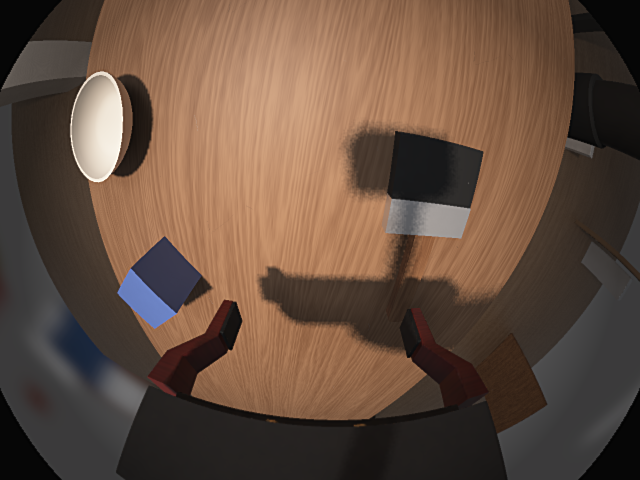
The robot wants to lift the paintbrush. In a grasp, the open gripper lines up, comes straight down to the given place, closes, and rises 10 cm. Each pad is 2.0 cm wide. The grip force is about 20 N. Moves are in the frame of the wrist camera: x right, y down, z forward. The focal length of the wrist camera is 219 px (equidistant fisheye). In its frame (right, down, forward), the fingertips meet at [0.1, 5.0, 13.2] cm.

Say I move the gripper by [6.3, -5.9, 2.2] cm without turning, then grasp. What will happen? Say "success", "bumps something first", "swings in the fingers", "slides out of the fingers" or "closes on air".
success

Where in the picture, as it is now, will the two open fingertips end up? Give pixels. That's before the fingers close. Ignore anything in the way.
[333, 223] and [463, 230]

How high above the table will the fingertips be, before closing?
0.8 cm

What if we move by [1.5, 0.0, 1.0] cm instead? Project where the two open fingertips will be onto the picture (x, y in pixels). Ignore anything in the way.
[264, 308] and [416, 312]

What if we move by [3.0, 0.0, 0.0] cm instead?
[283, 314] and [441, 314]
